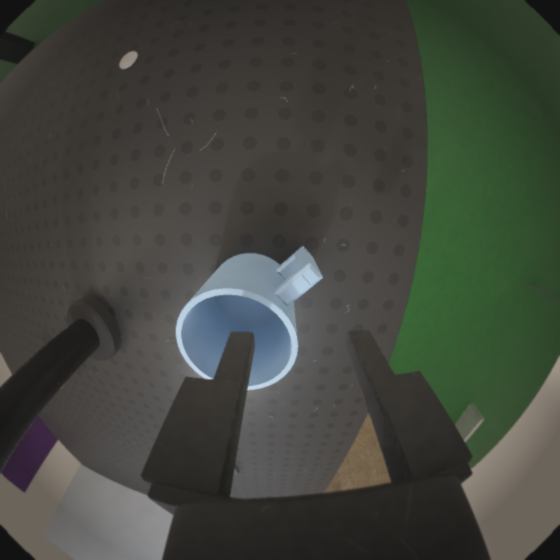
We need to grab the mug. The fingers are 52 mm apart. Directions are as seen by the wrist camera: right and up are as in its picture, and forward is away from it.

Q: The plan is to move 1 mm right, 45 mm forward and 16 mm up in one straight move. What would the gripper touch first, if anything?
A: Nothing

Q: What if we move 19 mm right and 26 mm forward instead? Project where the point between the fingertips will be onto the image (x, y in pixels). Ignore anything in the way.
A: (325, 330)

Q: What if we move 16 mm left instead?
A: (273, 341)

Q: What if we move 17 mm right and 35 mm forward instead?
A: (320, 327)

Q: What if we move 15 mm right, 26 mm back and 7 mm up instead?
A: (340, 338)
